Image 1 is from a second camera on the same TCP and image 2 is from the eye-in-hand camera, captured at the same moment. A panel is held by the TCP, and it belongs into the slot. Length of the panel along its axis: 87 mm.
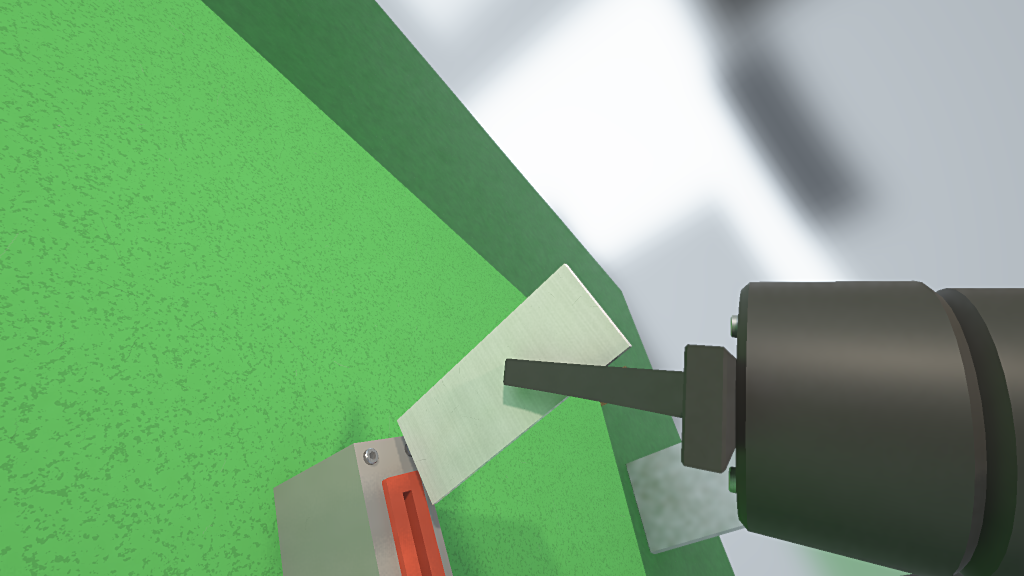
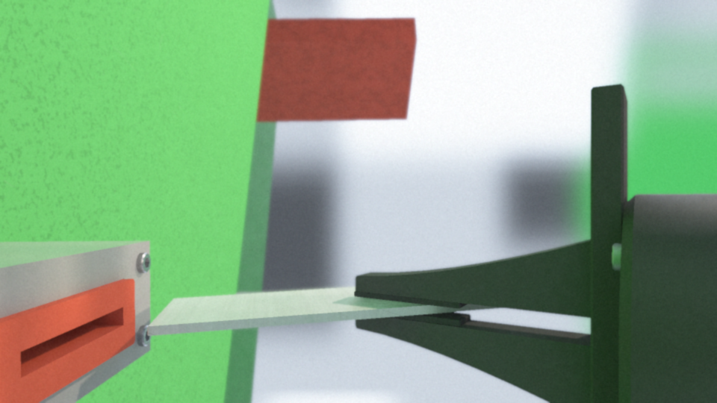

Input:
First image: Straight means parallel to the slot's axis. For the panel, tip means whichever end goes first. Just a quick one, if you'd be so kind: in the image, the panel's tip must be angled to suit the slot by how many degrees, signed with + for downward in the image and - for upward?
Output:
-11.8°

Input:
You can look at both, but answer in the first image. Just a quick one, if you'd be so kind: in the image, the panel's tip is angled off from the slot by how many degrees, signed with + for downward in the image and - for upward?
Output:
+11.8°

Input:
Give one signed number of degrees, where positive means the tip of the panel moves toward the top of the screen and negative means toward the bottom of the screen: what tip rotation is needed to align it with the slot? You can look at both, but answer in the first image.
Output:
11.8

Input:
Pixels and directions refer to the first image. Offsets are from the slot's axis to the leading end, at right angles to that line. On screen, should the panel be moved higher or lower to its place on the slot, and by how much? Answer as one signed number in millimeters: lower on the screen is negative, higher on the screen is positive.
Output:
-26 mm

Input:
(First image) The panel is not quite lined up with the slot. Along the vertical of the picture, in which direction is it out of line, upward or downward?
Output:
Upward

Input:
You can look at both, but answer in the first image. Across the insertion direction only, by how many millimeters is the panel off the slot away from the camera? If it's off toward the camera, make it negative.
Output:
+3 mm

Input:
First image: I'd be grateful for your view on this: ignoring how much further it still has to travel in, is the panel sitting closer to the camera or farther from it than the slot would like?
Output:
farther
